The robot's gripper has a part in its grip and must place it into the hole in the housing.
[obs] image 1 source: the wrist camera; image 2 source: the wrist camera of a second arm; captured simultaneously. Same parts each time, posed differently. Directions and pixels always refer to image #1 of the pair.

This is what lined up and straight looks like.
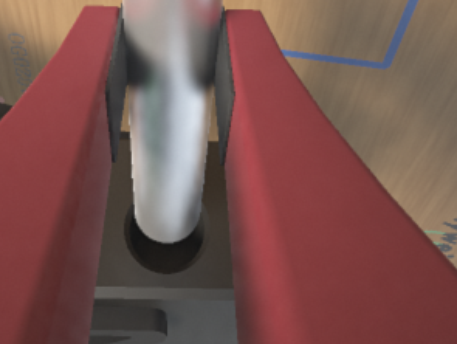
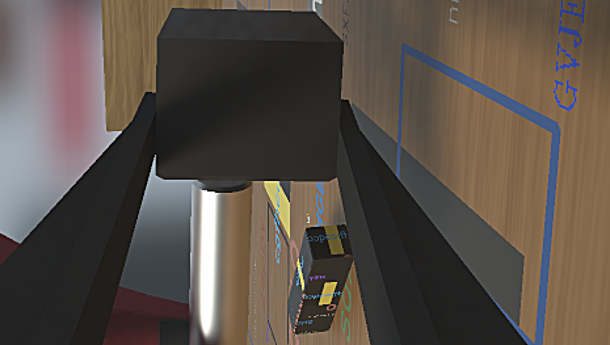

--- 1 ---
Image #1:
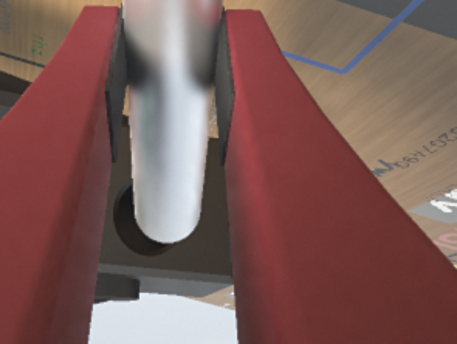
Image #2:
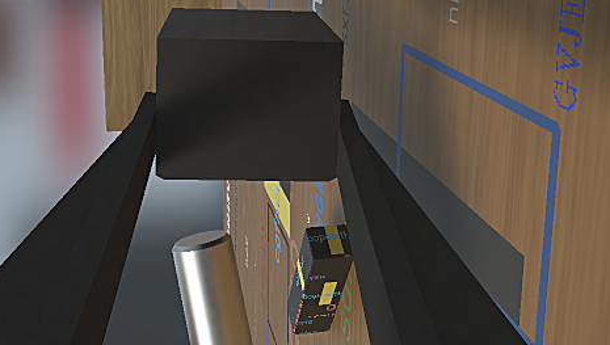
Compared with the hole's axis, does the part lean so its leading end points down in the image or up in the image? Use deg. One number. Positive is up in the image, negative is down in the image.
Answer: -13

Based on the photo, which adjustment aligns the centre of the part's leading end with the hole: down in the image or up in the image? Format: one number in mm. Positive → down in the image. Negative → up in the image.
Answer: -5

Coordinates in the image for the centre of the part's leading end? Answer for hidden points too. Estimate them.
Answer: (167, 209)

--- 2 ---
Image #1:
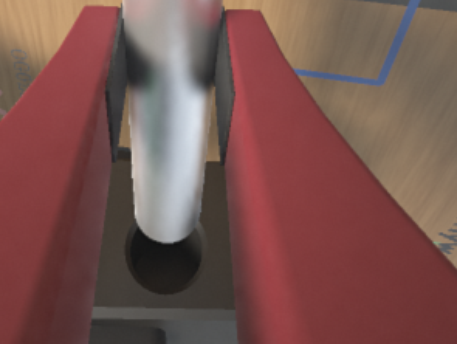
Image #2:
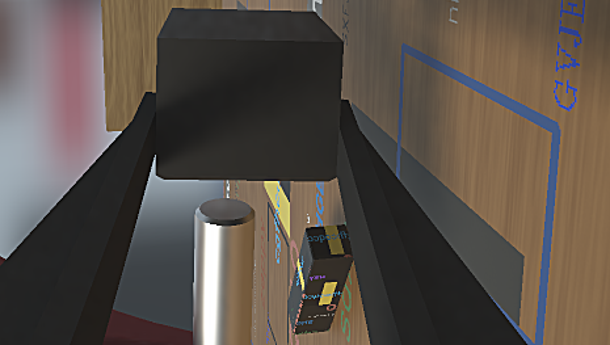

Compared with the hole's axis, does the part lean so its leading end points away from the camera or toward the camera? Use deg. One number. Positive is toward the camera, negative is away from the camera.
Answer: 0

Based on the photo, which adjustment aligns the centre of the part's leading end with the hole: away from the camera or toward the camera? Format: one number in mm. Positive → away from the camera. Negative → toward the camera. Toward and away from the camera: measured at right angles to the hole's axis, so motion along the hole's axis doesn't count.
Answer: -1

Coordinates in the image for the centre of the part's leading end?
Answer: (167, 209)
